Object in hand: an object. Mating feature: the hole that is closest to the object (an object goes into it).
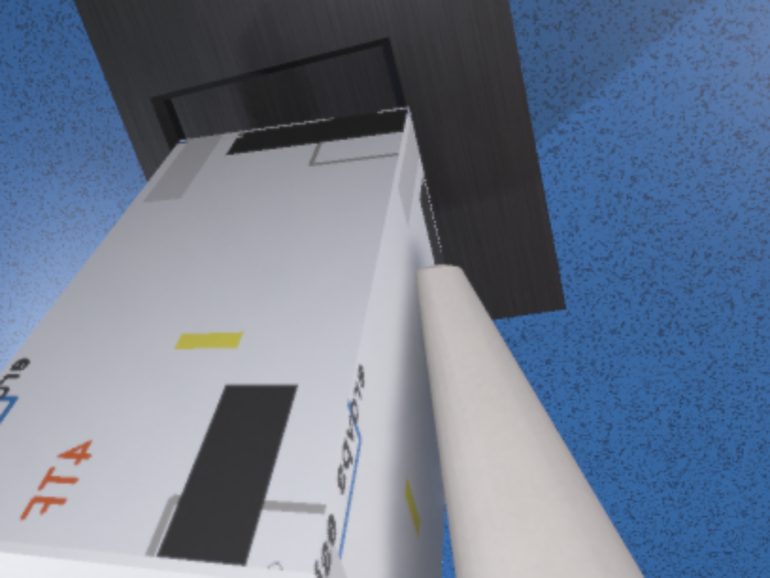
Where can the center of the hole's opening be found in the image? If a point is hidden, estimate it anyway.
(299, 178)

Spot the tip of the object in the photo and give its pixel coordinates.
(318, 223)

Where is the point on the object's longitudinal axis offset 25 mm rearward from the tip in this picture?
(289, 307)

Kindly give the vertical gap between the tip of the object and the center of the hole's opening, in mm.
12

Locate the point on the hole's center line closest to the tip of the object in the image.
(292, 206)

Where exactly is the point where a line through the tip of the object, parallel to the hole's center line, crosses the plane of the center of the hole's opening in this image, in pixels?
(323, 194)

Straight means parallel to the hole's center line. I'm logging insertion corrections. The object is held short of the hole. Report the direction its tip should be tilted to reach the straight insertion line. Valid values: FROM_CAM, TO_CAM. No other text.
FROM_CAM

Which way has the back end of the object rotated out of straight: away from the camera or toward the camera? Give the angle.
Away from the camera, 6°

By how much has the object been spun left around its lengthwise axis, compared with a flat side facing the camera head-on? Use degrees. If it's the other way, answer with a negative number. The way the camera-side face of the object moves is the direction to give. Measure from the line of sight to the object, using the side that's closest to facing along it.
30

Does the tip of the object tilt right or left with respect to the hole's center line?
right

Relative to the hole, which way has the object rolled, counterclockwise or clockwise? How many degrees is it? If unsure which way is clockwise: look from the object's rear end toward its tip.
2° clockwise

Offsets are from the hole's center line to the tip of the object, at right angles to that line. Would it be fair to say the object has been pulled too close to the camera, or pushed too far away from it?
pushed

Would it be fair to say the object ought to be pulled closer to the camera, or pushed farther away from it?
pulled

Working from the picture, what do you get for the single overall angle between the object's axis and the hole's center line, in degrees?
8
